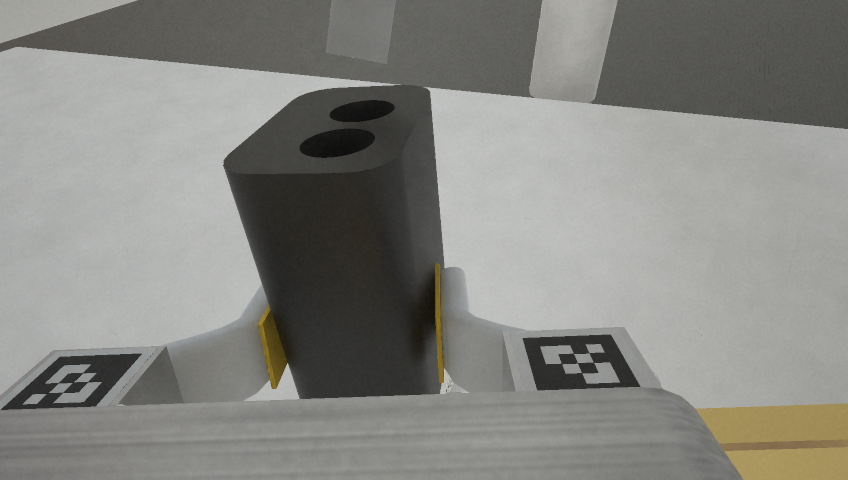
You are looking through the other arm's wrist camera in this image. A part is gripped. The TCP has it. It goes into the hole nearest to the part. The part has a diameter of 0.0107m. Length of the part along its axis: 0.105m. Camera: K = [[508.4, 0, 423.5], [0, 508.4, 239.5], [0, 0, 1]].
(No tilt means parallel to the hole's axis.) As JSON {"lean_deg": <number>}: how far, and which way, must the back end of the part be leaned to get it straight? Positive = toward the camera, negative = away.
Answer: {"lean_deg": 12}
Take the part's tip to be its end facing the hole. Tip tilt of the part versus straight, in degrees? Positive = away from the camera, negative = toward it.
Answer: -12°
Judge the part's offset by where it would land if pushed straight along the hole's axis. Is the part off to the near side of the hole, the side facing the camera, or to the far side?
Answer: far
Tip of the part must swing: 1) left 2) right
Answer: 2
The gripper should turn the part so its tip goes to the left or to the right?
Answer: So the tip goes to the right.
